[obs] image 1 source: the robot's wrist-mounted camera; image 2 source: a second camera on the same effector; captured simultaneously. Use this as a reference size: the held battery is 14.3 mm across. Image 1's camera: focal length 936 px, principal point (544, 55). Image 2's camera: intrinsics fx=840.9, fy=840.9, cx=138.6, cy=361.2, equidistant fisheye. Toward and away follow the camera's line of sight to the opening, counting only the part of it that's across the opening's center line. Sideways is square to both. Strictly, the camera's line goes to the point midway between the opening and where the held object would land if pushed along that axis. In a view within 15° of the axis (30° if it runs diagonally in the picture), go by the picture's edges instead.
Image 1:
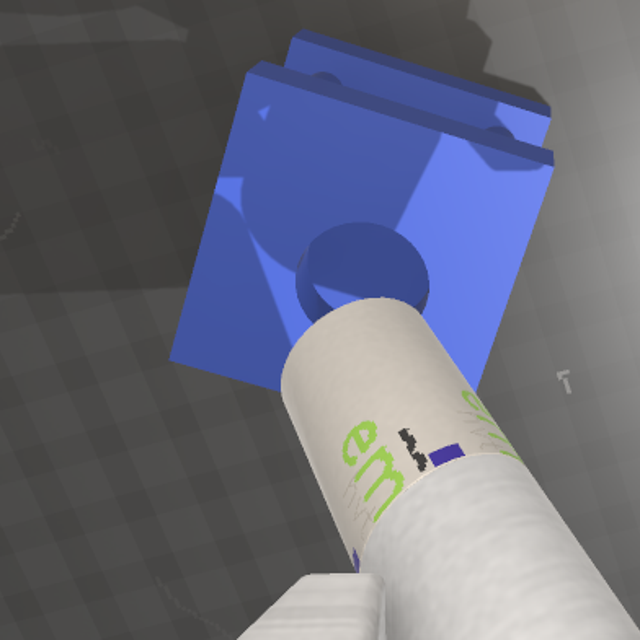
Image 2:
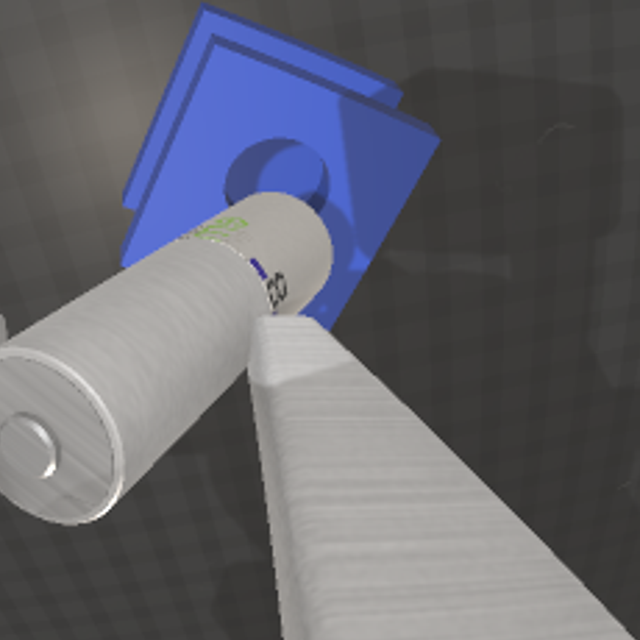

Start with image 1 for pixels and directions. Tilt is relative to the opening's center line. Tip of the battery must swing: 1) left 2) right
2
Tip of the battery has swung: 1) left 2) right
1
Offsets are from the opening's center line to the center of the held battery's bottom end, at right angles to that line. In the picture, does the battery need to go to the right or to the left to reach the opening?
It needs to go to the left.
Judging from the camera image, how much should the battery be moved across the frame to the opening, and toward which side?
2 mm toward the left
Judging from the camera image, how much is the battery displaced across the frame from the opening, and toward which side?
2 mm toward the right
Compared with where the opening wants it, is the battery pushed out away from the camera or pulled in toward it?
Pulled in
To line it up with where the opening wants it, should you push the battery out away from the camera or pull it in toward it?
Push out
